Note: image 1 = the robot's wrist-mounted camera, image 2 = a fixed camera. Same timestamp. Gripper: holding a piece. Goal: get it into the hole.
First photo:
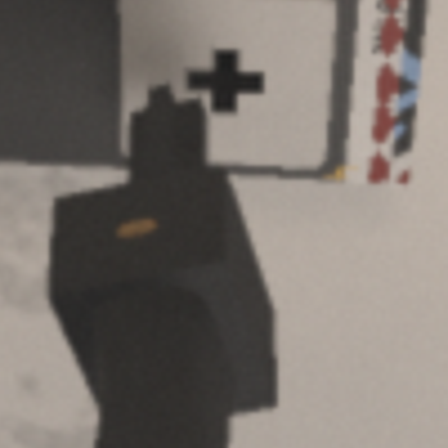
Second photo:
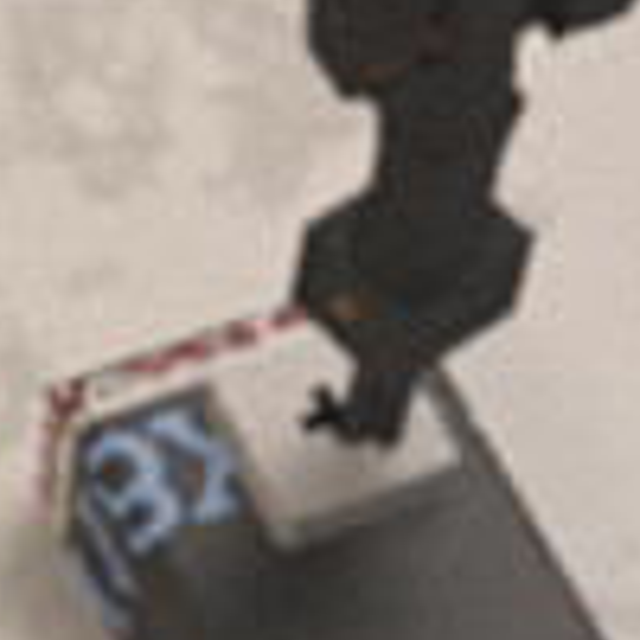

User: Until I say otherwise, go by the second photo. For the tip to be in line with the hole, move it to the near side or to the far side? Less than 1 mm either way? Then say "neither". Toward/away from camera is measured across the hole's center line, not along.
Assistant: Far side
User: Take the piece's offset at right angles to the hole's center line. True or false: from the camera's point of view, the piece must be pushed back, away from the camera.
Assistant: True
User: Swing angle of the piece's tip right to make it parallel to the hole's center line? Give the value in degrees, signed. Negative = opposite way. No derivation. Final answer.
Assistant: 1
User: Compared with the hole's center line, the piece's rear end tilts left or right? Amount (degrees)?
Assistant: Right, 1°
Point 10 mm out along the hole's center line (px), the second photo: (345, 353)
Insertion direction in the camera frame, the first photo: [0.07, -0.67, 0.74]
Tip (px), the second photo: (371, 428)
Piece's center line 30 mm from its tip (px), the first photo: (165, 373)
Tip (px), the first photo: (168, 112)
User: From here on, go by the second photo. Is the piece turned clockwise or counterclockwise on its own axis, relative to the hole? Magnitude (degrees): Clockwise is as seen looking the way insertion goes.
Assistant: Counterclockwise, 16°
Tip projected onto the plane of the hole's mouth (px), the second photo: (366, 448)
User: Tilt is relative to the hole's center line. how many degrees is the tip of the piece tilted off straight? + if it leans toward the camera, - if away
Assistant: +6°
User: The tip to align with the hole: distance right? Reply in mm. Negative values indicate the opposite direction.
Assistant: -3.7
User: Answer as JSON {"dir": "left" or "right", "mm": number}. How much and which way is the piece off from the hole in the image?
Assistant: {"dir": "right", "mm": 3.7}
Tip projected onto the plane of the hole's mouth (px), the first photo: (171, 90)
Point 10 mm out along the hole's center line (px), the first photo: (218, 150)
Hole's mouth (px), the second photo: (333, 414)
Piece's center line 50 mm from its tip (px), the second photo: (463, 59)
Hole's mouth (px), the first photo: (225, 81)
